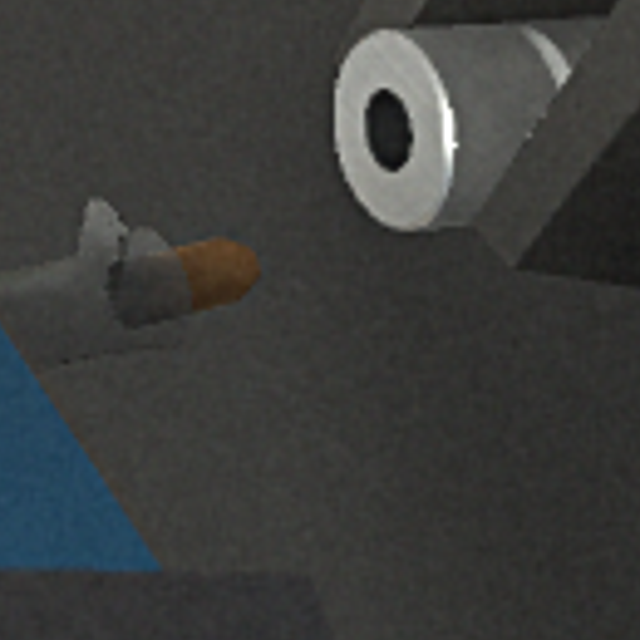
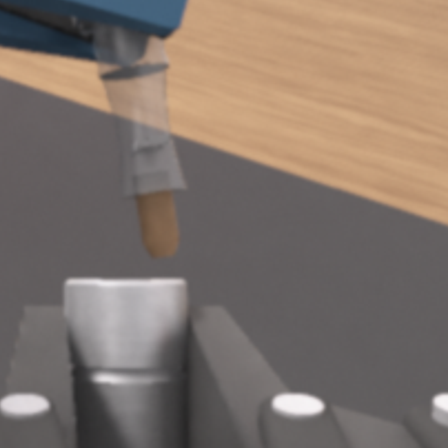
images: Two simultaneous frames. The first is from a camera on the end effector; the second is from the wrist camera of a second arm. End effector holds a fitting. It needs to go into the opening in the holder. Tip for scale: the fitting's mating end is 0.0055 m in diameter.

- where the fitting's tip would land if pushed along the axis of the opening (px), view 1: [278, 261]
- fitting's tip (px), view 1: [247, 264]
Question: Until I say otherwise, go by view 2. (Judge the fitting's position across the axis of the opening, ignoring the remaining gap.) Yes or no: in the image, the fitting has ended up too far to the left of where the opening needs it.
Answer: No
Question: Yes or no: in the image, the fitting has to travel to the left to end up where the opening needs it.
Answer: Yes
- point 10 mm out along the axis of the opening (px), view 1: [275, 139]
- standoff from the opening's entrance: 3.0 mm
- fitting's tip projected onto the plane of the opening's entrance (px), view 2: [163, 277]
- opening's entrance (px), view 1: [387, 130]
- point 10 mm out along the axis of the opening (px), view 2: [125, 202]
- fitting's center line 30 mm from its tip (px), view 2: [131, 59]
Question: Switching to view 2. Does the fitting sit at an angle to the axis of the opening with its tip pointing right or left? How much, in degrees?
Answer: right, 9 degrees
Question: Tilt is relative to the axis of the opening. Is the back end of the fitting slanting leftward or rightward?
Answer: It slants leftward.
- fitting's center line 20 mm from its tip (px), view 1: [49, 315]
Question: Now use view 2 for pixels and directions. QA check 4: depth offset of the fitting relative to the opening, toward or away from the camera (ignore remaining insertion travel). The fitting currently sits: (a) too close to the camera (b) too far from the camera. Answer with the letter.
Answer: b
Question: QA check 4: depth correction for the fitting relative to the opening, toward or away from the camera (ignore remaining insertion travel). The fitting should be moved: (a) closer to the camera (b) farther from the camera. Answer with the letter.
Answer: a
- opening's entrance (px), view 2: [125, 280]
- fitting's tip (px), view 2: [163, 256]
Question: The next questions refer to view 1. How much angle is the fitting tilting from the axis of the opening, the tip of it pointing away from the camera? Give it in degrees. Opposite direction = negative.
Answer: 5
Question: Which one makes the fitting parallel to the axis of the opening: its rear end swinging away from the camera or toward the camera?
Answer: away
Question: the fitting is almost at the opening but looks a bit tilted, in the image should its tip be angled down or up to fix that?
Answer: its tip should be angled down.
